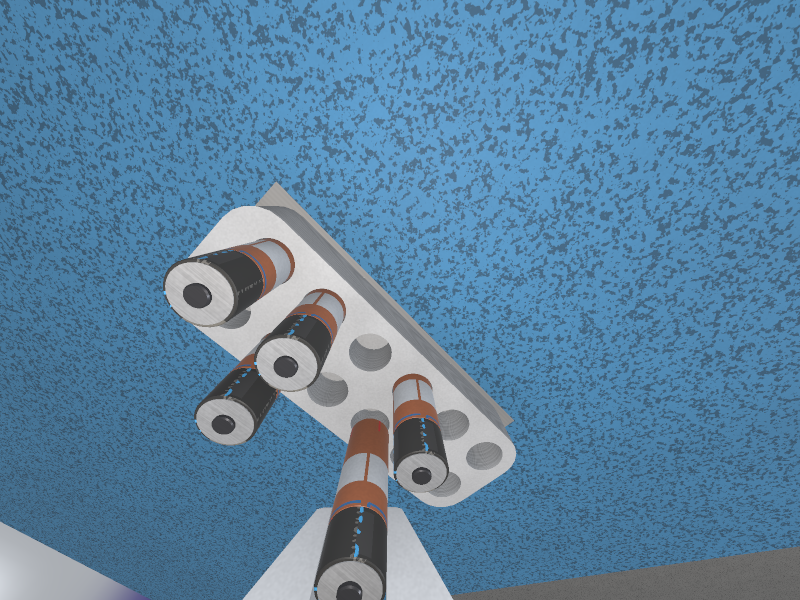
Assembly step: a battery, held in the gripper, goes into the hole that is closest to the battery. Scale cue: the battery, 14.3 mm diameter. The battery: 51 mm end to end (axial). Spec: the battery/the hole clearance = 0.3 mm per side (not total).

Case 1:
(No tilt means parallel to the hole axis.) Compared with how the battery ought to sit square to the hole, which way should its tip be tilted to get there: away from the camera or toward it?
Toward it

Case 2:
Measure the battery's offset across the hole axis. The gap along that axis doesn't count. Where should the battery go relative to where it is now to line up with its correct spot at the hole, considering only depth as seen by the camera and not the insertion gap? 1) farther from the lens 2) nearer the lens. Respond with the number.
2
